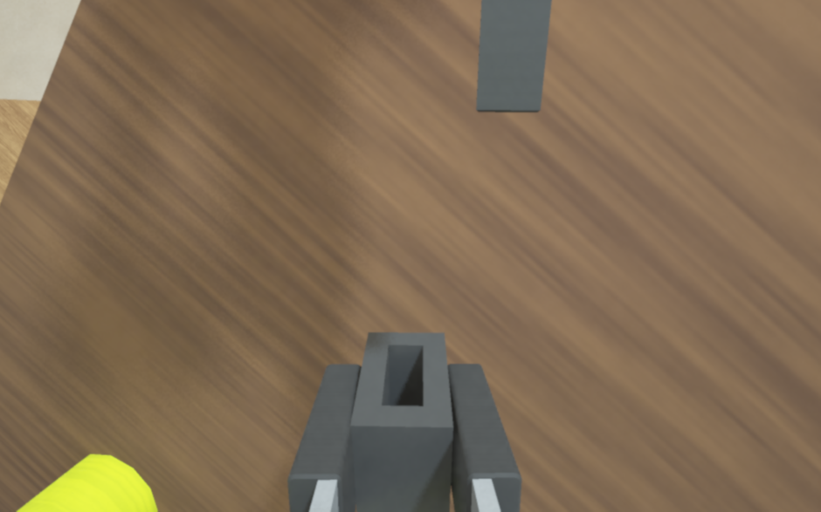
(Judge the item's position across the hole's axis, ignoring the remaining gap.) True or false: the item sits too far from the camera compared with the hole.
False
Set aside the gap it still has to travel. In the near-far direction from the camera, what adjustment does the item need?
Move it farther from the camera.
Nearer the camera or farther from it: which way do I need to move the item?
Farther from it.
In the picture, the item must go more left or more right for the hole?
More left
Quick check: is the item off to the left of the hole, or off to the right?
It's off to the right.
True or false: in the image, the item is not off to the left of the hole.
True
